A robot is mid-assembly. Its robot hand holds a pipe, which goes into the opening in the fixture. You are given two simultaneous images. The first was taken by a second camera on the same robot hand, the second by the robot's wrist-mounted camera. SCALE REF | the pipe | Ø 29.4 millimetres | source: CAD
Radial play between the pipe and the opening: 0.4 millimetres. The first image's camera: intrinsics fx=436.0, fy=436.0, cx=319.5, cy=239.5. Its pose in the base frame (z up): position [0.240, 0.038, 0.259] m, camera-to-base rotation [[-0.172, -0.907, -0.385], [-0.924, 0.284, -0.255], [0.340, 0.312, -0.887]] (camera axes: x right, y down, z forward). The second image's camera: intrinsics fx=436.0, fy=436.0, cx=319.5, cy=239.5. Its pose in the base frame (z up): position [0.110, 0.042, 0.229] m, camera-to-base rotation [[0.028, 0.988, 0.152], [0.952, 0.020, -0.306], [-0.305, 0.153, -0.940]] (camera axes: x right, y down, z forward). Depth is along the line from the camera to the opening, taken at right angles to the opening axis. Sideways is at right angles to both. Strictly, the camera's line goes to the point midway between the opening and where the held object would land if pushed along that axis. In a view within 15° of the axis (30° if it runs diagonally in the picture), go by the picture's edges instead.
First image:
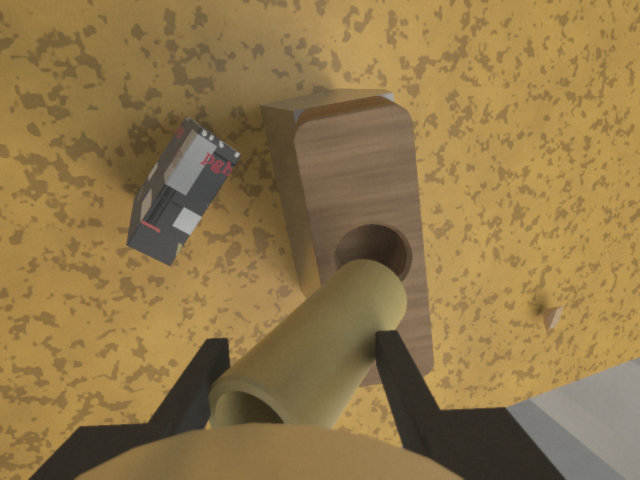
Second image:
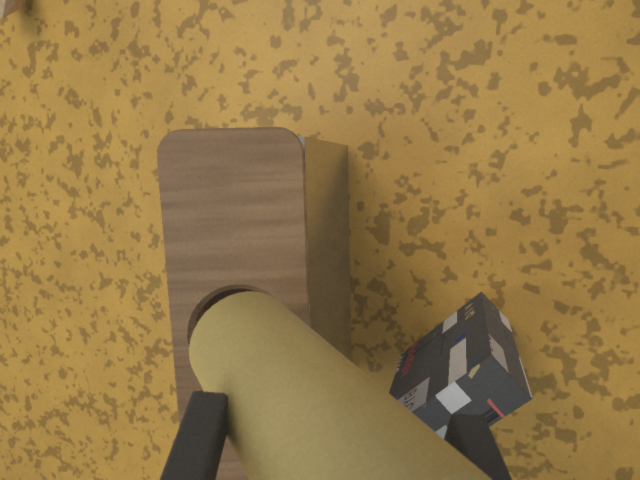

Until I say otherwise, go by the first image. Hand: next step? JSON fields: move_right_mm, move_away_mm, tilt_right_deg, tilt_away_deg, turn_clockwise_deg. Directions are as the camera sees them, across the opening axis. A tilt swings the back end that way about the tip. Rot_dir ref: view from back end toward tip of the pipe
{"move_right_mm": 4.4, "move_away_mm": -4.8, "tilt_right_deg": 27, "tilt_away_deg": 10, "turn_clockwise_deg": 0}
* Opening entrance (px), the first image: (371, 260)
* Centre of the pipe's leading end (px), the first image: (368, 295)
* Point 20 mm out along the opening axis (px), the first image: (377, 283)
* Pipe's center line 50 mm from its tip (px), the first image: (303, 372)
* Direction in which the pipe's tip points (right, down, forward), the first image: [0.46, -0.32, 0.83]
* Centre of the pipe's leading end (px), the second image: (243, 342)
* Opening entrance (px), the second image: (240, 335)
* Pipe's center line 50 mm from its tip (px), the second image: (338, 460)
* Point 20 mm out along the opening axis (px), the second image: (229, 362)
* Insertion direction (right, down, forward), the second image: [-0.03, -0.15, 0.99]
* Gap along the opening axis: 18.7 mm
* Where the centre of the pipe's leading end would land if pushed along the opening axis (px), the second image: (252, 319)
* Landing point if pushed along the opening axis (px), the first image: (363, 272)
